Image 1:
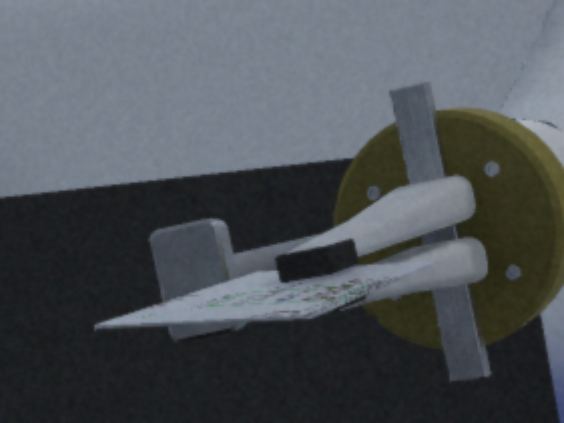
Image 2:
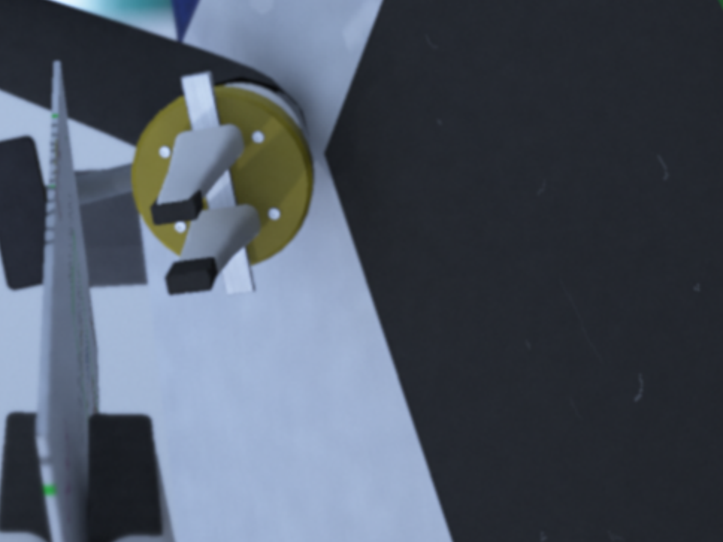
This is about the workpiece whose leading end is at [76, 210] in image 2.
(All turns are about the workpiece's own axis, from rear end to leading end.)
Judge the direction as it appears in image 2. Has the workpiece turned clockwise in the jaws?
No

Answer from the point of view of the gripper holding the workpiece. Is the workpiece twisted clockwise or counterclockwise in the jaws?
Counterclockwise

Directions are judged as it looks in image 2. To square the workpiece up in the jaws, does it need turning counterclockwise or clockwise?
Clockwise

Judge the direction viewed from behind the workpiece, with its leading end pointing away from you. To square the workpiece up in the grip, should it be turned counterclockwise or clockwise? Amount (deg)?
Clockwise, 6°

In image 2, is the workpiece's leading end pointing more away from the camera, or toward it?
Away
